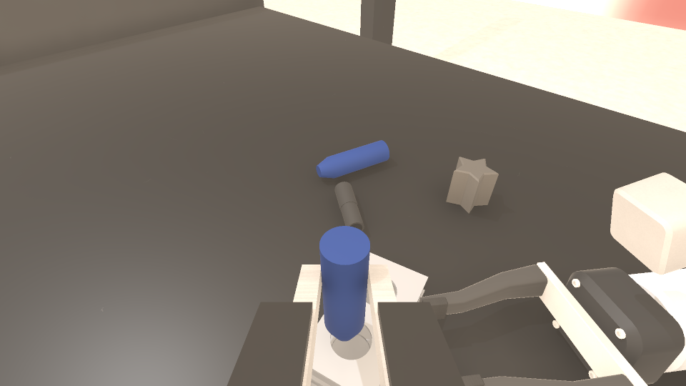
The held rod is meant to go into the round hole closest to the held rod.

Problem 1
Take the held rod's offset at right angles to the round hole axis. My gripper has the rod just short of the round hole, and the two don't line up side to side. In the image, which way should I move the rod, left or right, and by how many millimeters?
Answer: Right, 3.9 mm
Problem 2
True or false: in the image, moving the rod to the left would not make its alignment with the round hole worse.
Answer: False
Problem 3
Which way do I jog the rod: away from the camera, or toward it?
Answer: toward
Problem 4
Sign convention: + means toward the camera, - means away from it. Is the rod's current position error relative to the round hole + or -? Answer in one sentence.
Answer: The error is -.
